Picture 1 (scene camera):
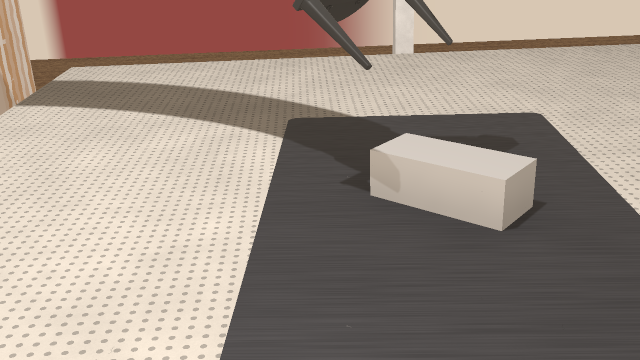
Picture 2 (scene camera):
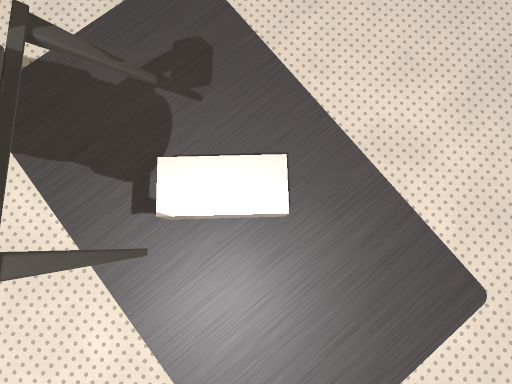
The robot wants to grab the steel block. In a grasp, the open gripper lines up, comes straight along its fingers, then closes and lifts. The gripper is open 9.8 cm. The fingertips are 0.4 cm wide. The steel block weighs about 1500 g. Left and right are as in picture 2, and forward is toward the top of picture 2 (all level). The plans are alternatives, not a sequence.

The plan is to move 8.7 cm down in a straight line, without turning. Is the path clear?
Yes.

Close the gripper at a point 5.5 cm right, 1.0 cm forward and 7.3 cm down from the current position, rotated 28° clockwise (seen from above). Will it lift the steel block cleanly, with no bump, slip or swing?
No

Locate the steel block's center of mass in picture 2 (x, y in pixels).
(224, 188)

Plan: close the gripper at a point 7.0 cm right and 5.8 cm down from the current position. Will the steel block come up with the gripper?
No

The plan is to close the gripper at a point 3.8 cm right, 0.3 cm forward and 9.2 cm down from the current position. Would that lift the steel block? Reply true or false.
true

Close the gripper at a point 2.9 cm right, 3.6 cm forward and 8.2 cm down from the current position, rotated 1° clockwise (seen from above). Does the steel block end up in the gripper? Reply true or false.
false

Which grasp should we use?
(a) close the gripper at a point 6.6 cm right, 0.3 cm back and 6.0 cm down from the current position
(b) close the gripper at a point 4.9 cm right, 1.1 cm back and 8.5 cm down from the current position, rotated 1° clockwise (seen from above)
(b)

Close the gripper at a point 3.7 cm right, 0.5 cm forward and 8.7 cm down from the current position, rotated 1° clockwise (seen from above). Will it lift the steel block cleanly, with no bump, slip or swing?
Yes

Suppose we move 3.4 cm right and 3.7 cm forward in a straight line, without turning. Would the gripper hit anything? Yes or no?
No
